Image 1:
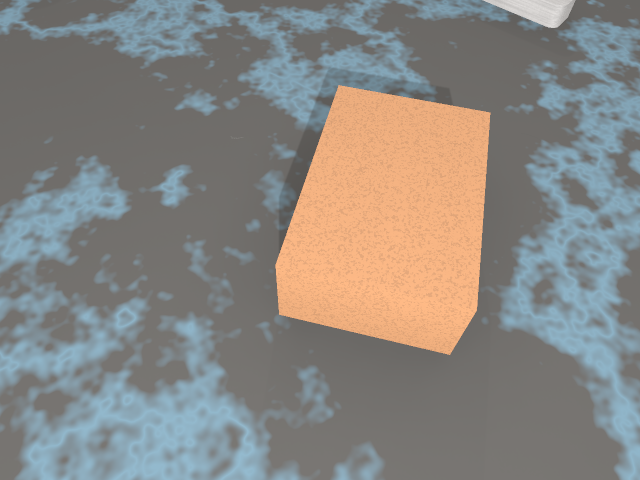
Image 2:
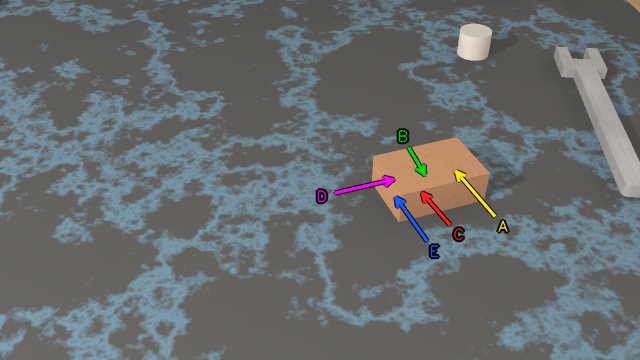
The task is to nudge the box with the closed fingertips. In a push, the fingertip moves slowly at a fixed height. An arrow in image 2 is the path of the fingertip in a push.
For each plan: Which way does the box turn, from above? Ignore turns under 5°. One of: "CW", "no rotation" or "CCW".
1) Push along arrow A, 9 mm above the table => CCW
